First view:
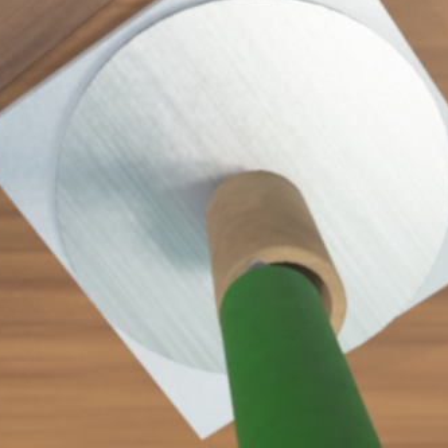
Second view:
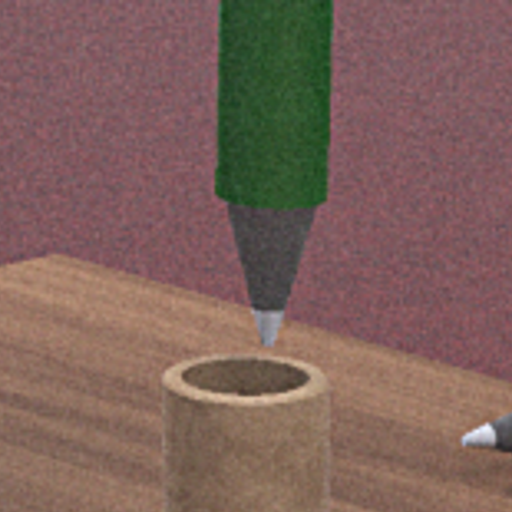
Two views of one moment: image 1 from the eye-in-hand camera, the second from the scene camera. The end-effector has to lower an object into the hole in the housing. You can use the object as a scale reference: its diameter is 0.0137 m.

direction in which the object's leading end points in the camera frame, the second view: [-0.08, 0.93, 0.37]
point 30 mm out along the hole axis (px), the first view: (311, 412)
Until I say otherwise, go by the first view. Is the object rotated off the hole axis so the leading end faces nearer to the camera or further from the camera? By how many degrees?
2° further
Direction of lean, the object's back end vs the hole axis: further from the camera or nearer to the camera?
nearer
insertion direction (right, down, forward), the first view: [0.00, -0.25, 0.97]
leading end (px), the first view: (256, 263)
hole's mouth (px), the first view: (282, 308)
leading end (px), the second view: (267, 344)
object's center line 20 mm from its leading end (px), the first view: (271, 318)
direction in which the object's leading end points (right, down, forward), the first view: [0.00, -0.22, 0.98]
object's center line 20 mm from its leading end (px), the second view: (271, 186)
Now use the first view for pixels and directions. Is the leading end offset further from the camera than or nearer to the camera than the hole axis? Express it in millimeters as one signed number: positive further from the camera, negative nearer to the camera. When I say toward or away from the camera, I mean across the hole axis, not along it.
-8.9
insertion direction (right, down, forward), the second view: [-0.06, 0.92, 0.39]
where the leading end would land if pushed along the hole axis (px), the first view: (255, 259)
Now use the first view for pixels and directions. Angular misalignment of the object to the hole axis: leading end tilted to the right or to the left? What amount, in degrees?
1° left
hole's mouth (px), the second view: (245, 376)
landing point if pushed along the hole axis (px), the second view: (267, 357)
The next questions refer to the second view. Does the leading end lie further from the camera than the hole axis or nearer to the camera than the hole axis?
further
